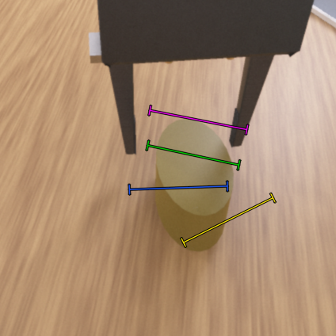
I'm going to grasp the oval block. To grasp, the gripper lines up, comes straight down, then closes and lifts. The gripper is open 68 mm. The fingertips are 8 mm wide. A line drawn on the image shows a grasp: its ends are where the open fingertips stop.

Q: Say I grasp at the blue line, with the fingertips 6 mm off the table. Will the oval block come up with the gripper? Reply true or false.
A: true
